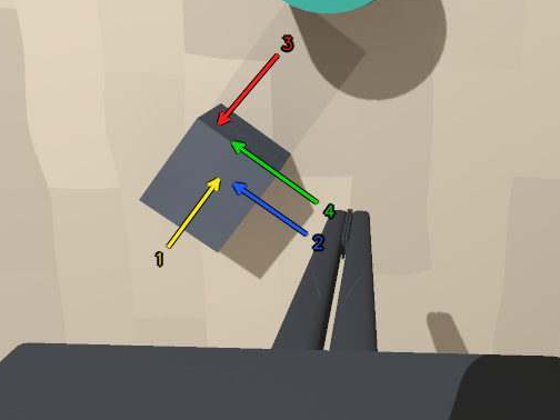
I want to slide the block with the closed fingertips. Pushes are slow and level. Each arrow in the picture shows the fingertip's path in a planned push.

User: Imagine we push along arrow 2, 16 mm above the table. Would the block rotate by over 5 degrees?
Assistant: No
